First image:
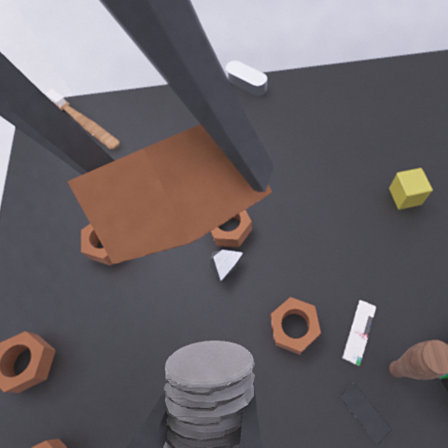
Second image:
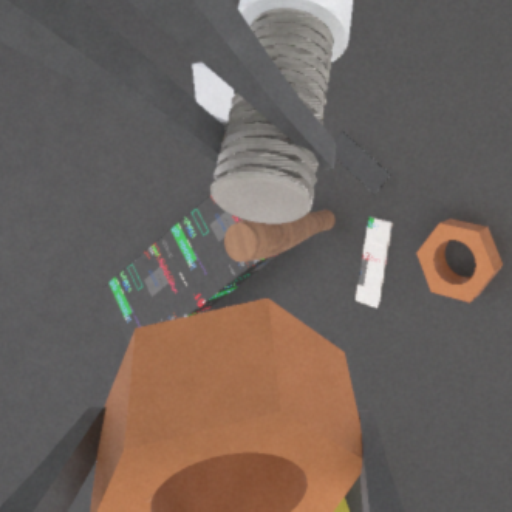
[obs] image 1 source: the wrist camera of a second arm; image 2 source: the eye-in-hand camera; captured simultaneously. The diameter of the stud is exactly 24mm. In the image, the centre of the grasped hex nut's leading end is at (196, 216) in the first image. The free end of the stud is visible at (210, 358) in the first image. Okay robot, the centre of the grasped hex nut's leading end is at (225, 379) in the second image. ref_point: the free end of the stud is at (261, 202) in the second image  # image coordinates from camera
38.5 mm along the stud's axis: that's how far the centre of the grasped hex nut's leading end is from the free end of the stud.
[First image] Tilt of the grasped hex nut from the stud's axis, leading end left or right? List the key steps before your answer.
Leading end at (196, 216)
20 mm back along its center line: (160, 143)
If it were straight, that would be at (196, 136)
The difference has a component of 35.5 px left
At about 4.19 px/mm, that's 35.5 / 4.19 = 8.5 mm
Its back end leans asin(8.5 / 20) = 25° that way, so its leading end points right
Answer: right

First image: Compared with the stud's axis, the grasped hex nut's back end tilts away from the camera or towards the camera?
towards

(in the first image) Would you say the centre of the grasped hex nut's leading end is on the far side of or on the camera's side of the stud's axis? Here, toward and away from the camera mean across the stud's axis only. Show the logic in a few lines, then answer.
The first image: leading end at (196, 216), stud at (210, 358)
The second image: leading end at (225, 379), stud at (261, 202)
Let g be the gap along the axis, d the offset away from the first image's camera, and s the offset to the right in the first image
s ≈ -3.7 mm
In the first image it looks 32.8 mm out along the axis: 0.9 g + 0.44 d + 0.01 s = 32.8
In the second image it looks -0.6 mm across the axis (right is positive): 0.75 d - 0.66 s = -0.6
Solving: g = 38.5 mm, d = -4.1 mm
Answer: camera's side

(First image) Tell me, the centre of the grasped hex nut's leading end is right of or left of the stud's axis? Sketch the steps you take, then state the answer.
Leading end at (196, 216), stud at (210, 358)
Gap along the axis ≈ 38.5 mm
Pushed straight on, it lands at (195, 367)
Its miss has a component of 14.6 px left
Scale that way ≈ 3.92 px/mm
Offset = 14.6 / 3.92 = 3.7 mm
Answer: left
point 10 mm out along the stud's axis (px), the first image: (210, 321)
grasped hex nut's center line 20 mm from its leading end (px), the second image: (230, 495)
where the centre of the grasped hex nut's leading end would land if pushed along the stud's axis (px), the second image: (260, 190)
